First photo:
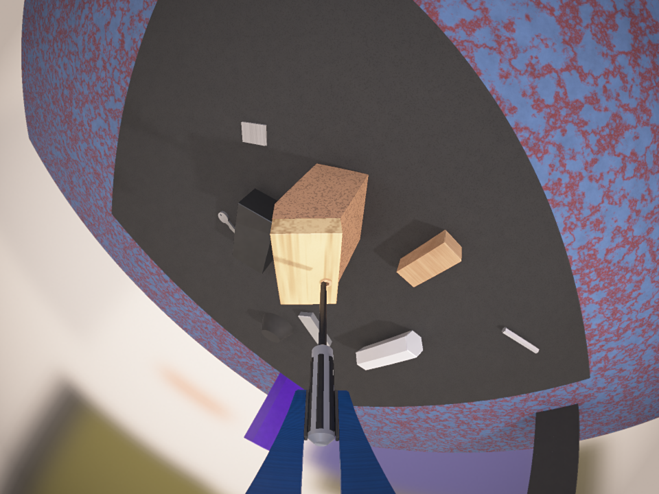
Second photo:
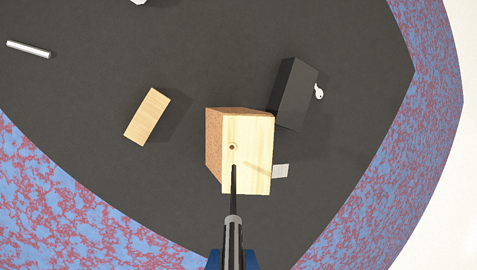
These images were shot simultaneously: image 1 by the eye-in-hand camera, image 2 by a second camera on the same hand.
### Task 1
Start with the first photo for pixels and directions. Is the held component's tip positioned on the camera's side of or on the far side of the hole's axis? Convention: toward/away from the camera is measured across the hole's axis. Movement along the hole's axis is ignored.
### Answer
camera's side
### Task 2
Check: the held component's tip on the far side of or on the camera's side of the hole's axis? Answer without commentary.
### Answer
camera's side
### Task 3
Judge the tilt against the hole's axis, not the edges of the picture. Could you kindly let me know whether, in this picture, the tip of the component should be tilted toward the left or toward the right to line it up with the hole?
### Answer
The tip should be tilted toward the left.
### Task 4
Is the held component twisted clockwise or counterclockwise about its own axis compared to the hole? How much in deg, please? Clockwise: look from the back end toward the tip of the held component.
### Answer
Unclear from this view: probably between 13° clockwise and 35° counterclockwise. A closer look or another angle would help.
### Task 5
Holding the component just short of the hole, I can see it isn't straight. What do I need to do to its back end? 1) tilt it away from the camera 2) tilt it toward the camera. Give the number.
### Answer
1
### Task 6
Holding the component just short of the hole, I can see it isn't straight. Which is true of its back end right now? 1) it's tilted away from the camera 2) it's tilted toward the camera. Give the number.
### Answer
2
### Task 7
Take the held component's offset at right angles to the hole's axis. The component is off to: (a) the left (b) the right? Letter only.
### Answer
a
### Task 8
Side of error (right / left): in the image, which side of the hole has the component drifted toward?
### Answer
Left
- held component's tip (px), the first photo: (323, 283)
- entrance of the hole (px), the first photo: (326, 284)
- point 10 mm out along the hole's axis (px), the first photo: (327, 293)
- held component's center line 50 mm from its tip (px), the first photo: (322, 330)
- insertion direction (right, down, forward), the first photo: [-0.06, -0.67, 0.74]
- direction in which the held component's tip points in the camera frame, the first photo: [-0.01, -0.45, 0.89]
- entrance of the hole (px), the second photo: (232, 147)
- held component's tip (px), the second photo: (233, 165)
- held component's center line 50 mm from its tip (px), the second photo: (233, 203)
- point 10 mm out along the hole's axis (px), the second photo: (231, 149)
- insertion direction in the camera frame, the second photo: [0.04, -0.19, 0.98]
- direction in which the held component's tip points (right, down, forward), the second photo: [-0.01, -0.45, 0.89]
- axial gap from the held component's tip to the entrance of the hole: 0.0122 m
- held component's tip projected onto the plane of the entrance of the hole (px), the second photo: (234, 161)
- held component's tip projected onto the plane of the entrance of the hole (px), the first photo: (322, 271)
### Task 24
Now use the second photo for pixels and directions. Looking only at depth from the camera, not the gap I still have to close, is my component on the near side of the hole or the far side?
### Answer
It's on the far side.
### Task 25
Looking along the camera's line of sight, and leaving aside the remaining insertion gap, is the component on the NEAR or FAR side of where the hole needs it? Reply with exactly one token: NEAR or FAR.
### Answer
FAR
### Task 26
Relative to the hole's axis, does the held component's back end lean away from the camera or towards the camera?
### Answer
away
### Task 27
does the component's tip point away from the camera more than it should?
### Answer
no
